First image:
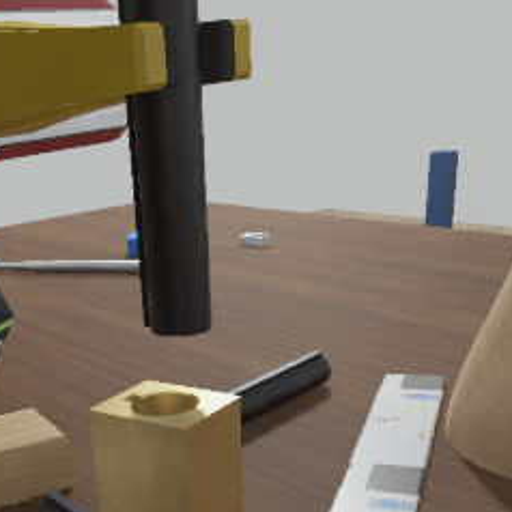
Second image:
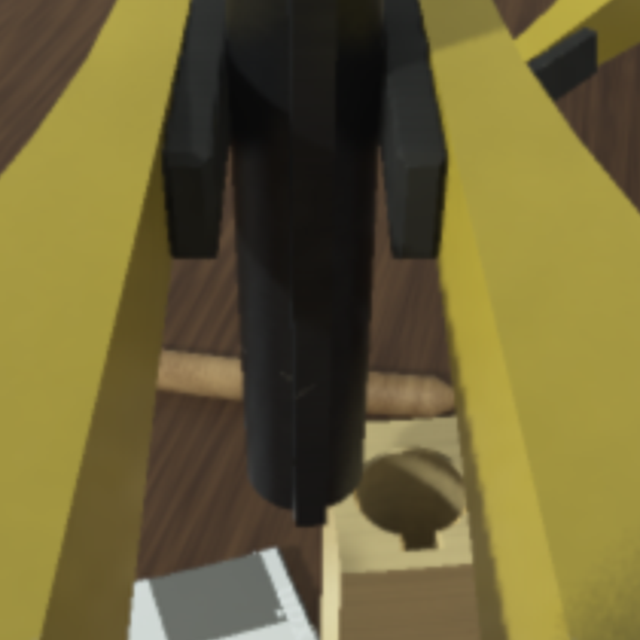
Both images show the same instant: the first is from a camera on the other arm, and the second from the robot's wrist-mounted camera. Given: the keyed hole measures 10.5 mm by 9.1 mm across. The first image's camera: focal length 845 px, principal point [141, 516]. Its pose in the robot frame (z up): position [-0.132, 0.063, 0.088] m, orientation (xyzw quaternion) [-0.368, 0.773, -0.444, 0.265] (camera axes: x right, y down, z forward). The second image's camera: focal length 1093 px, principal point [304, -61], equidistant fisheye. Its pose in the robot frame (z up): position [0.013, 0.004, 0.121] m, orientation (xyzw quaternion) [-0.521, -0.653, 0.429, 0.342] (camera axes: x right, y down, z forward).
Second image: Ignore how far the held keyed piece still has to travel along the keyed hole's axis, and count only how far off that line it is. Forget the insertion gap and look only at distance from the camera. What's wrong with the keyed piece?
Too close to the camera.
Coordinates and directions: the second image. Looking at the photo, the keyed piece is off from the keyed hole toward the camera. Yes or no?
Yes
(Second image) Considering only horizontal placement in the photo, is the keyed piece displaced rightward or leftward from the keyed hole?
It's displaced leftward.
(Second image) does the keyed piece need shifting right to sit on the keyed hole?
yes
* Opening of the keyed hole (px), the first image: [164, 402]
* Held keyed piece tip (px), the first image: [181, 328]
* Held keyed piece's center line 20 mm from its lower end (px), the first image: [172, 175]
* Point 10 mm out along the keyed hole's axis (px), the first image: [158, 330]
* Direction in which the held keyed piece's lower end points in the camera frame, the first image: [0.08, 0.88, 0.47]
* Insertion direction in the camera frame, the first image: [0.08, 0.88, 0.47]
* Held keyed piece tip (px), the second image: [305, 466]
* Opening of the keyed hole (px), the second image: [412, 490]
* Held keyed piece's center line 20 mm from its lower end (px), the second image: [304, 268]
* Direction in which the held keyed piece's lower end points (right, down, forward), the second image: [0.00, 0.92, 0.40]
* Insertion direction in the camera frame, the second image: [0.00, 0.92, 0.40]
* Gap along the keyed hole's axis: 0.76 cm
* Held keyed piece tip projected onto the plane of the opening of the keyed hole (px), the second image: [305, 524]
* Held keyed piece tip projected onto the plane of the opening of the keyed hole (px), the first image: [184, 379]
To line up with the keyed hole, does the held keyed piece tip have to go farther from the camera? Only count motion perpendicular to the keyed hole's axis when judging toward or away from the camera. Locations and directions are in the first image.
No
